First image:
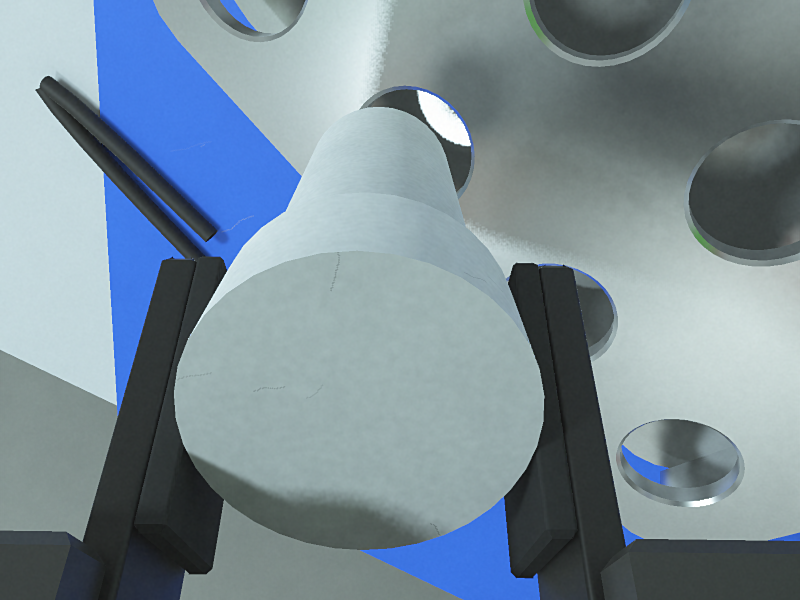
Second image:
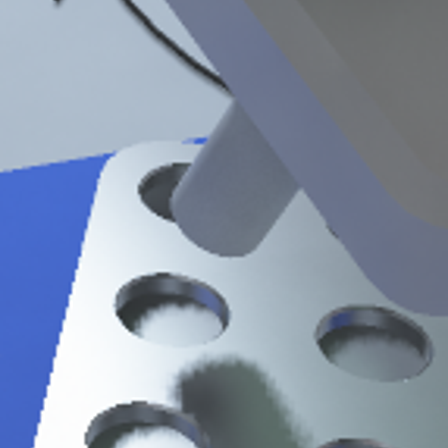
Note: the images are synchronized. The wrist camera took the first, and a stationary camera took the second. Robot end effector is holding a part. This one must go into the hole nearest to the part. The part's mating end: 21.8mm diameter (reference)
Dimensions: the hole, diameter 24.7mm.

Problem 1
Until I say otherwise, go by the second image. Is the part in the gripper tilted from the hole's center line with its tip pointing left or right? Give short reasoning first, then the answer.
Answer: Tip at x=215, y=219
20 mm back along its center line: x=254, y=162
If it were straight, that would be at x=228, y=143
The difference has a component of 29.0 px right
At about 4.81 px/mm, that's 29.0 / 4.81 = 6.0 mm
Its tail end leans asin(6.0 / 20) = 17° that way, so its tip points left
=> Left

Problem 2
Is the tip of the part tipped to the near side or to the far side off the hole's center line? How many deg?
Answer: Far side, 11°
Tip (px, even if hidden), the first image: x=379, y=176
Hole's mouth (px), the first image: x=409, y=154
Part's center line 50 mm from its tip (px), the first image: x=366, y=336
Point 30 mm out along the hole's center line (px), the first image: x=349, y=214
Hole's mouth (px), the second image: x=171, y=309
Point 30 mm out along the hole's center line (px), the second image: x=188, y=201
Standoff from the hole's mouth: 25.6 mm
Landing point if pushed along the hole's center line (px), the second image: x=199, y=310
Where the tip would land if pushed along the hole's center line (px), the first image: x=427, y=130

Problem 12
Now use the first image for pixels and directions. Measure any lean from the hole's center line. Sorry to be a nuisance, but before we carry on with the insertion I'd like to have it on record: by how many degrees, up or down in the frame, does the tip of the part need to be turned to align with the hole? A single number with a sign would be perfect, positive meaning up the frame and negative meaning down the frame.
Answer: +5°

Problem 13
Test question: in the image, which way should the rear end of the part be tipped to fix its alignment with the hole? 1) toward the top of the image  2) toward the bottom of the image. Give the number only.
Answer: 2
